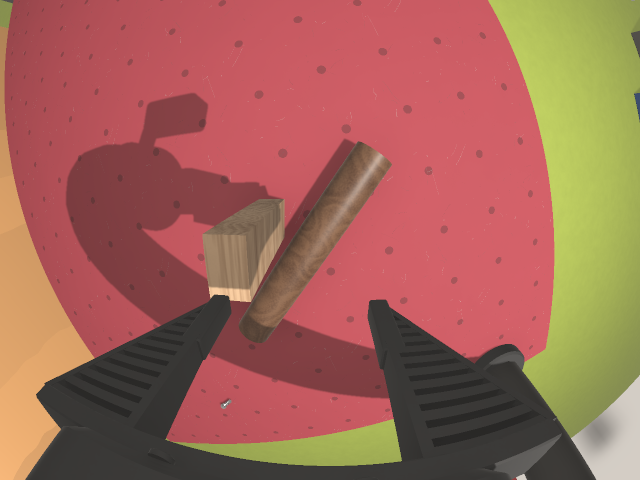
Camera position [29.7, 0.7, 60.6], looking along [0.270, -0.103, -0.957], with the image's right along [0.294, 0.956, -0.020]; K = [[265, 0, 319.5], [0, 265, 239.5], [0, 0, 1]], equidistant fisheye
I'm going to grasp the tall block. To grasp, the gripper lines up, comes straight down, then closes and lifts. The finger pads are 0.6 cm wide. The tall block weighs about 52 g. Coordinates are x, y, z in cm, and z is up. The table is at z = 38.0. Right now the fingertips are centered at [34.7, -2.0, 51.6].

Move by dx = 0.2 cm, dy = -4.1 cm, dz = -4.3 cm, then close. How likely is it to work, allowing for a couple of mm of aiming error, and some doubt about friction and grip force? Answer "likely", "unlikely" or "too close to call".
too close to call

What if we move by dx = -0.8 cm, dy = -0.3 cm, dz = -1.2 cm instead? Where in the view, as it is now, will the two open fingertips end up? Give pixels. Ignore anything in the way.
[226, 278] and [353, 281]

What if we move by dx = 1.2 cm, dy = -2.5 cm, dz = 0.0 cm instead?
[197, 335] and [317, 345]
